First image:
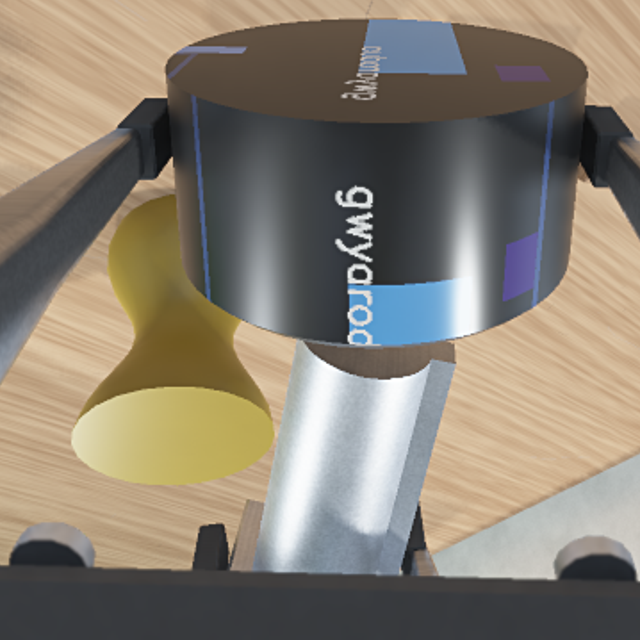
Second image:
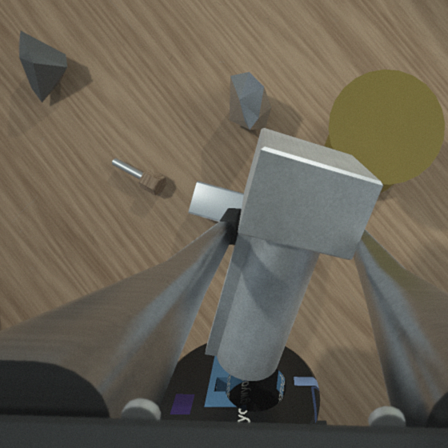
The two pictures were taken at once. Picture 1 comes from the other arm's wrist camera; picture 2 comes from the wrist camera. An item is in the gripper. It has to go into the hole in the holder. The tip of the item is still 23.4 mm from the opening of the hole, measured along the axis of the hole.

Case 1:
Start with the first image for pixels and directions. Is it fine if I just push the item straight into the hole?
Not yet. Tilt the item's back end 11° right, pivoting on its tip. Shift the item 0.53 cm left and 0.37 cm away from the camera. Then push it straight in.
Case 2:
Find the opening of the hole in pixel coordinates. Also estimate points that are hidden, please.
[343, 237]
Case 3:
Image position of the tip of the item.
[367, 335]
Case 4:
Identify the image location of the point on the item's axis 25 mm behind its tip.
[347, 424]
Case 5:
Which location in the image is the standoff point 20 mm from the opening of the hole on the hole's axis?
[344, 314]
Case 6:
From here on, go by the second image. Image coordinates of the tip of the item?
[248, 354]
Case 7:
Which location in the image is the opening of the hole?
[255, 384]
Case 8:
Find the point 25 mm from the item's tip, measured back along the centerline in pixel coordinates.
[261, 315]
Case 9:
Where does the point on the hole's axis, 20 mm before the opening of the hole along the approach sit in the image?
[258, 355]
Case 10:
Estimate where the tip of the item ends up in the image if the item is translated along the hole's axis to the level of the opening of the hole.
[245, 389]
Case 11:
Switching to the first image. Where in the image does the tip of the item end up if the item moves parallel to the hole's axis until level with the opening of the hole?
[367, 244]
